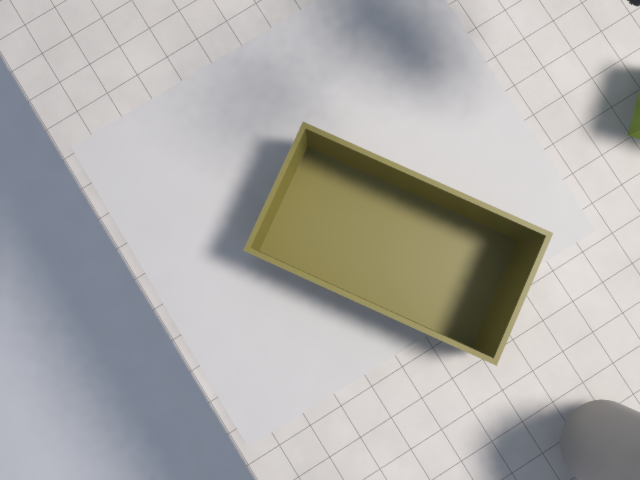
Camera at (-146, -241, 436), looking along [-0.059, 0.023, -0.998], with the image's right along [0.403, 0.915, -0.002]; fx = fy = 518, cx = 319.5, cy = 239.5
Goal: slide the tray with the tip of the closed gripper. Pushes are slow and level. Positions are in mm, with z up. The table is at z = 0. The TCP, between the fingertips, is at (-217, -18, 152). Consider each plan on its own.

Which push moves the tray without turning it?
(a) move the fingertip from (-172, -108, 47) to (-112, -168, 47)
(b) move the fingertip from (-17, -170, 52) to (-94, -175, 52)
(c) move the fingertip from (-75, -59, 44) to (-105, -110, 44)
(c)

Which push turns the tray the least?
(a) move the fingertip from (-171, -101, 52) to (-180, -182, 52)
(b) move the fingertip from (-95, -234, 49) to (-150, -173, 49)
(b)

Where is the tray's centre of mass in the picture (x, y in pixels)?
(391, 244)
